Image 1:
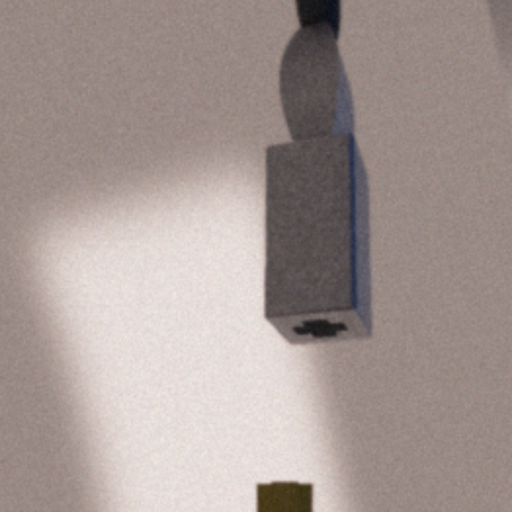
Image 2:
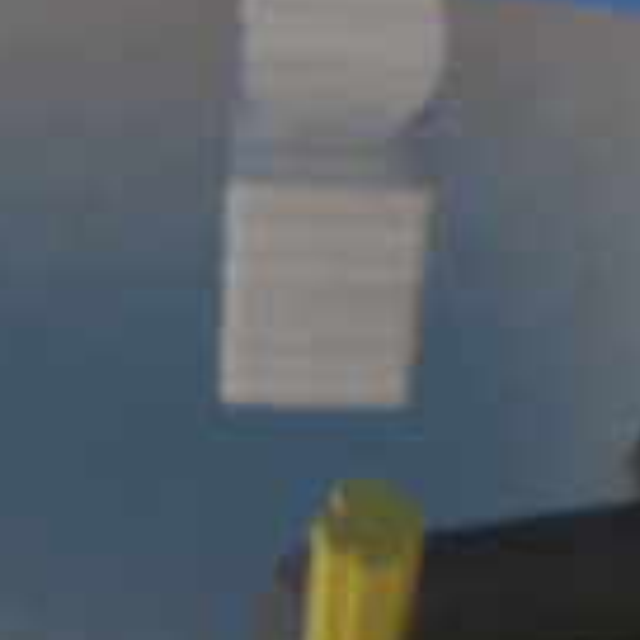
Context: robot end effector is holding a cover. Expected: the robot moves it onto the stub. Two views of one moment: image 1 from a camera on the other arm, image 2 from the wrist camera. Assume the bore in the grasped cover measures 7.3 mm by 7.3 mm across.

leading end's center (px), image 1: [320, 328]
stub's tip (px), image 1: [285, 484]
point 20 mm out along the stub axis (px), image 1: [286, 330]
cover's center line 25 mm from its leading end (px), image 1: [319, 163]
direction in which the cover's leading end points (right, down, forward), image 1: [-0.01, 0.97, -0.23]
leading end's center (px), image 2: [316, 322]
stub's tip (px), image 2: [369, 524]
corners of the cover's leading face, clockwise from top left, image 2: [228, 240], [406, 245], [409, 409], [221, 405]
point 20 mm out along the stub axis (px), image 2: [384, 380]
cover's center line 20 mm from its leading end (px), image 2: [330, 150]
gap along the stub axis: 21.5 mm
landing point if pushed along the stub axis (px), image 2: [305, 479]
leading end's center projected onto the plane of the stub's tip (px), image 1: [321, 487]
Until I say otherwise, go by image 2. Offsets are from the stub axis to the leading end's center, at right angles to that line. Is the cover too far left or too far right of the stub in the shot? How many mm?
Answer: Left, 4.9 mm
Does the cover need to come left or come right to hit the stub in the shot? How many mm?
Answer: Right, 4.9 mm
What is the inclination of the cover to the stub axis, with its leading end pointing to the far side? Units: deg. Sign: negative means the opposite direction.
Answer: 0
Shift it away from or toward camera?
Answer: Toward
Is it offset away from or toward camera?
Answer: Away
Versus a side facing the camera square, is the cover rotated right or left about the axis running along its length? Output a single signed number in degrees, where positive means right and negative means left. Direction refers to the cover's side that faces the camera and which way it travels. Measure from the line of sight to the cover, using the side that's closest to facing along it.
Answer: 4
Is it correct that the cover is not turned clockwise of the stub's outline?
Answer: No
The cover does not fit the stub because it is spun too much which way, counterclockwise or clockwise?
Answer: clockwise
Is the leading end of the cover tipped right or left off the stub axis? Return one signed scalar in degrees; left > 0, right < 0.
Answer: 0
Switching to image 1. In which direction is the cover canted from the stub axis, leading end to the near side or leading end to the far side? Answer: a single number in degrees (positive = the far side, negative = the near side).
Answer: 0
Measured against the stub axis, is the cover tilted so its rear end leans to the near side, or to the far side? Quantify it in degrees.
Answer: 0°
